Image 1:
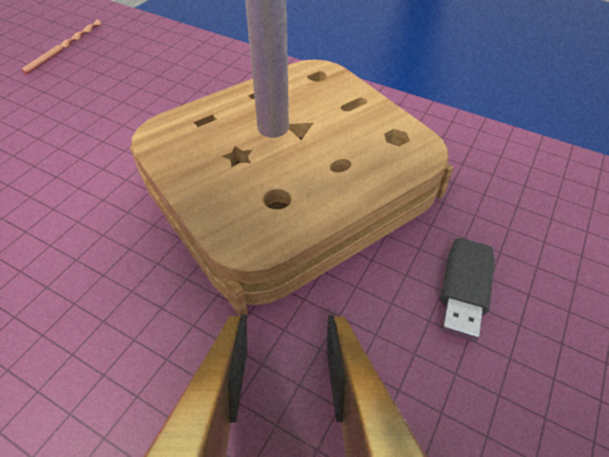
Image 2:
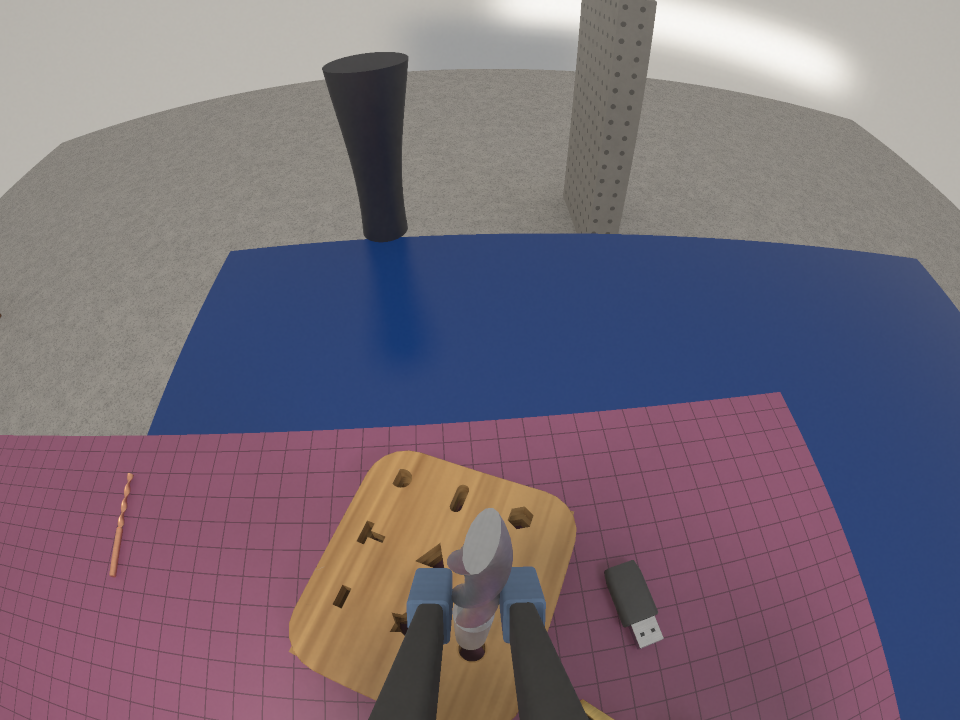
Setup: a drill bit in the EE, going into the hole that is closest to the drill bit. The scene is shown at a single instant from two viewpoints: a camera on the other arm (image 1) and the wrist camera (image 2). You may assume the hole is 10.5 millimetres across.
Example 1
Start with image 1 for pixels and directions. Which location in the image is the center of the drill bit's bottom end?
(273, 129)
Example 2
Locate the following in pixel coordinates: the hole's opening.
(277, 197)
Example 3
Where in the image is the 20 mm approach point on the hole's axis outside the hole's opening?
(274, 156)
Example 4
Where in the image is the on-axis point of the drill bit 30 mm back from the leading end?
(268, 42)
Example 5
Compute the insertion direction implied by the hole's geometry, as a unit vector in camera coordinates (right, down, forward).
[-0.01, 0.64, 0.77]
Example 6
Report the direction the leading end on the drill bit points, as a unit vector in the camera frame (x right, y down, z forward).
[-0.01, 0.60, 0.80]
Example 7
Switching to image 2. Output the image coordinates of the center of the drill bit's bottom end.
(470, 635)
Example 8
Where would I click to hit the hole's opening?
(472, 648)
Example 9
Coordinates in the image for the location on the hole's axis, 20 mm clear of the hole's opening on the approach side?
(471, 640)
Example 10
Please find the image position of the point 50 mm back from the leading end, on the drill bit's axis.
(474, 608)
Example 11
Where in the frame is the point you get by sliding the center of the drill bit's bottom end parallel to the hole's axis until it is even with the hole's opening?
(472, 648)
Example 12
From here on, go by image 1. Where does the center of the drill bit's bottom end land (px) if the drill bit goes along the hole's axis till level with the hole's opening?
(277, 197)
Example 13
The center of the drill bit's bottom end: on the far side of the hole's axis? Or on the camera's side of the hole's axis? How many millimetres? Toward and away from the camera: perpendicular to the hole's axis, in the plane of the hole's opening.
0.0 mm
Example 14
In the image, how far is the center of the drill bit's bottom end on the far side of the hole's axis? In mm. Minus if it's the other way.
0.0
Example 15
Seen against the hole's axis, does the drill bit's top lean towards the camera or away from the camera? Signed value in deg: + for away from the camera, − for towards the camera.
-3
